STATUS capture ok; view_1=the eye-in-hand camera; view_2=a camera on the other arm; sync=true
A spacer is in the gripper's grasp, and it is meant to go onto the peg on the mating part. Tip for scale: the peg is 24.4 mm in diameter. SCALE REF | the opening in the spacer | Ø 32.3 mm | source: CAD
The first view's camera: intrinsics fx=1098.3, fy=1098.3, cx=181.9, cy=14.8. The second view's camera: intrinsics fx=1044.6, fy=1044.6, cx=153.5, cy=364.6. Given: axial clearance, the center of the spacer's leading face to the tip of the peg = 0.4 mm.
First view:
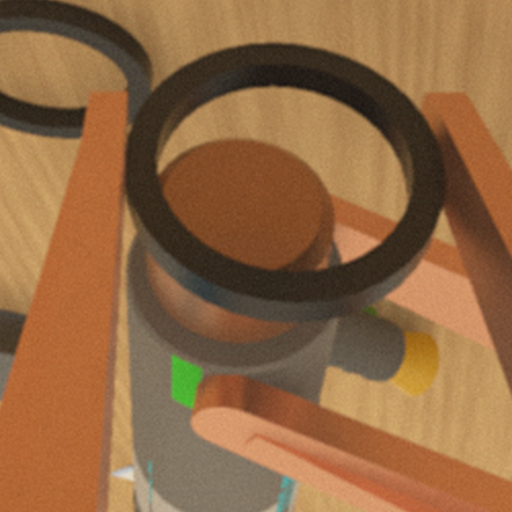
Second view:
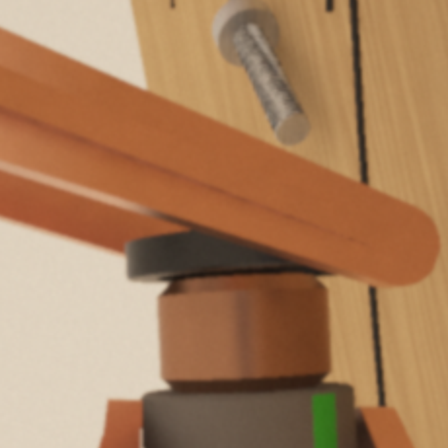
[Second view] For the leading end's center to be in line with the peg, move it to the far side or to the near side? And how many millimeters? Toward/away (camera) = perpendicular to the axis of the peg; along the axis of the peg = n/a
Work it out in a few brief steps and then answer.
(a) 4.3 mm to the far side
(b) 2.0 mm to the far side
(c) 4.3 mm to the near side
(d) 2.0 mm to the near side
The second view: leading end at (273, 273), peg at (241, 279)
The first view: leading end at (281, 182), peg at (241, 203)
Let g be the gap along the axis, d the offset away from the second view's camera, and s the offset to the right in the second view
s ≈ 4.5 mm
In the second view it looks 0.6 mm out along the axis: 1.0 g - 0.05 d = 0.6
In the first view it looks 4.9 mm across the axis (right is positive): -0.99 d + 0.15 s = 4.9
Solving: g = 0.4 mm, d = -4.3 mm
So: a
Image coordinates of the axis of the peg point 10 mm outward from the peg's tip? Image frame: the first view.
(245, 156)
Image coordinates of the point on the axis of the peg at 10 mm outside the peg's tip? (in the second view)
(238, 208)
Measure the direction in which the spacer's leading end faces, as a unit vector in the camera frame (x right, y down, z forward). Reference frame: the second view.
[0.05, 1.00, 0.03]
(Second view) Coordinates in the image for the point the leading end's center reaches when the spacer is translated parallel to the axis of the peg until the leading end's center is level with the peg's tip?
(273, 276)
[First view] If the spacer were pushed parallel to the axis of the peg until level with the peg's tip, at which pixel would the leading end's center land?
(281, 183)
